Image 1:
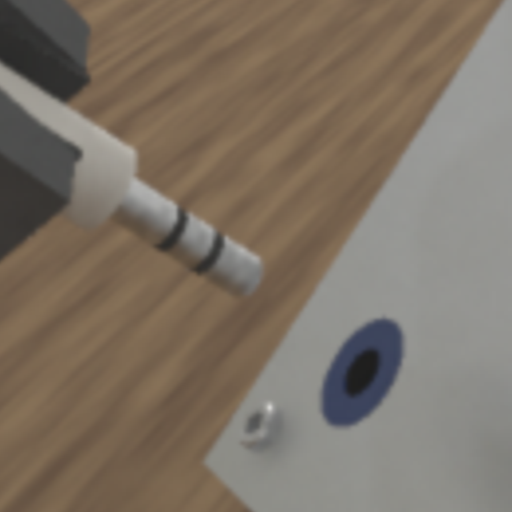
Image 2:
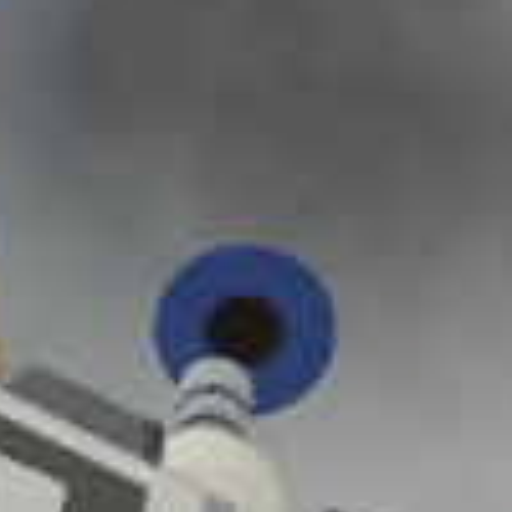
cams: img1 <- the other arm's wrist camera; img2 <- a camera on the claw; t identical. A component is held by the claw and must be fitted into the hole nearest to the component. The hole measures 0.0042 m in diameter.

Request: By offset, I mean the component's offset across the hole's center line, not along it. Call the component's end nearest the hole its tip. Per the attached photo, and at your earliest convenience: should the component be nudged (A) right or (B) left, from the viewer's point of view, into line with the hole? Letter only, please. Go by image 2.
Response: A

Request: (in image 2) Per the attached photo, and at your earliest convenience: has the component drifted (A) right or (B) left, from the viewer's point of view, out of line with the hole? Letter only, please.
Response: B

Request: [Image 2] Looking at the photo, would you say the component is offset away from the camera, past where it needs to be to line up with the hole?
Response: No

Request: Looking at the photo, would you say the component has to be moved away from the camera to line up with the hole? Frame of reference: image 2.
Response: Yes
